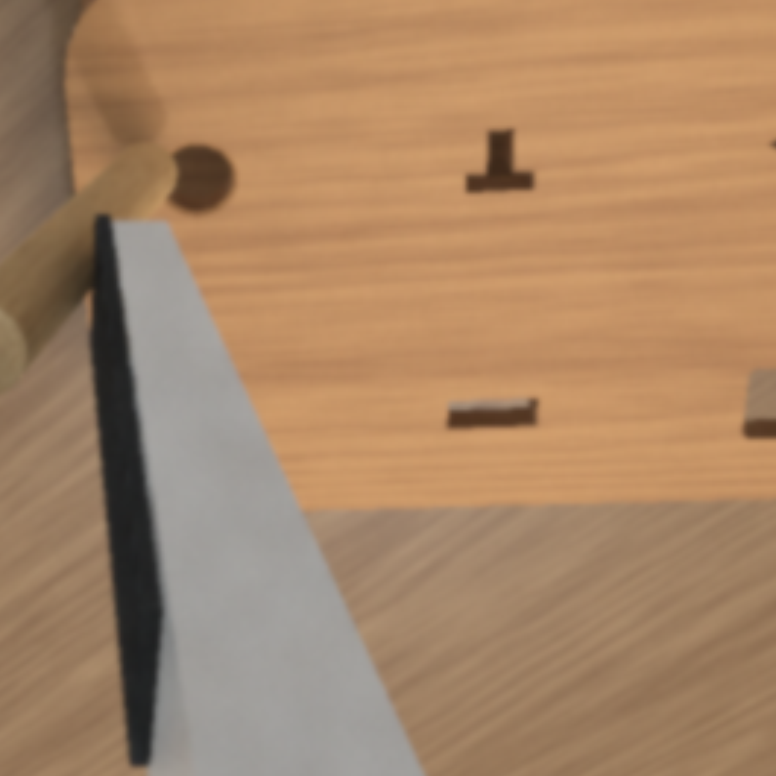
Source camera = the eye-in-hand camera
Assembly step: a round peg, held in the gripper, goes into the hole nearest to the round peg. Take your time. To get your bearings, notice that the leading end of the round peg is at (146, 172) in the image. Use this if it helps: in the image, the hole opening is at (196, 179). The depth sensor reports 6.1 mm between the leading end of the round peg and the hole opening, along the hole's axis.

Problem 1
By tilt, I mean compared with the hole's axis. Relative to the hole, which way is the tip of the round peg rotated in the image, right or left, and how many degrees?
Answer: Right, 10 degrees

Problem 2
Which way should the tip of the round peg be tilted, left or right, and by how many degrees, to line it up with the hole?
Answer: Left, 10 degrees

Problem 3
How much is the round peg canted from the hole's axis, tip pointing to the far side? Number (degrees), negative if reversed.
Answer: +11

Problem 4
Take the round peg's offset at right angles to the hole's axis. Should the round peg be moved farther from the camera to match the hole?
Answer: Yes

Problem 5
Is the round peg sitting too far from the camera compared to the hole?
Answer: No

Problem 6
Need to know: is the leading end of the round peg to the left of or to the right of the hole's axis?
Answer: left

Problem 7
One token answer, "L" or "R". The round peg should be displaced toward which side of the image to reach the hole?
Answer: R

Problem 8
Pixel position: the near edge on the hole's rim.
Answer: (197, 146)

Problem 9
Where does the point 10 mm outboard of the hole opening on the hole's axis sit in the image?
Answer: (198, 217)

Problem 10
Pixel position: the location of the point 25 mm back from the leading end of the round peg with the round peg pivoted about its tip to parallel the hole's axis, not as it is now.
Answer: (141, 279)

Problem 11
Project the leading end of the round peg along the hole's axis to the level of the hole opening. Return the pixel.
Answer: (147, 150)
